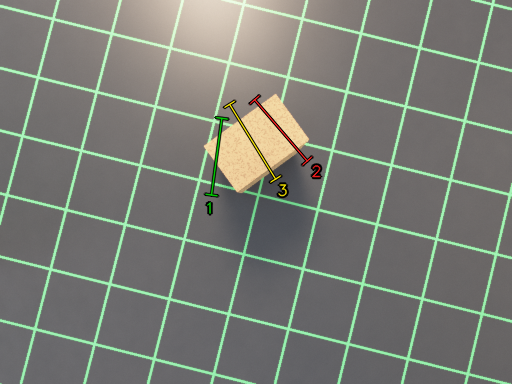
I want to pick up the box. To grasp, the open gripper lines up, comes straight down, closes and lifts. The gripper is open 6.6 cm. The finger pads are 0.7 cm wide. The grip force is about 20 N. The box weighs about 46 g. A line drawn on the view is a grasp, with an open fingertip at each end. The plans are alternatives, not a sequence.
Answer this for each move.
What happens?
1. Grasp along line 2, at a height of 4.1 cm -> It's held firmly, and lifts cleanly.
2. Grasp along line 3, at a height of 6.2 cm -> It's held firmly, and lifts cleanly.
